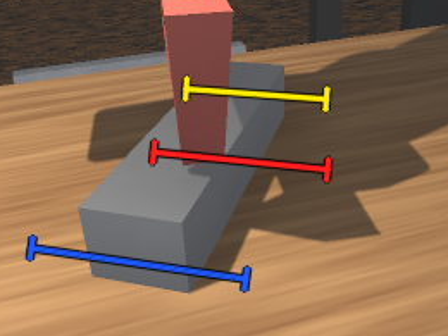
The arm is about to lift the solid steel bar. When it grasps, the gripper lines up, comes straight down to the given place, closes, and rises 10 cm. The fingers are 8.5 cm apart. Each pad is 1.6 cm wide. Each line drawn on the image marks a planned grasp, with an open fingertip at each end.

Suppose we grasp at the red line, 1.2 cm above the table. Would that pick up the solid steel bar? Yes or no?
Yes
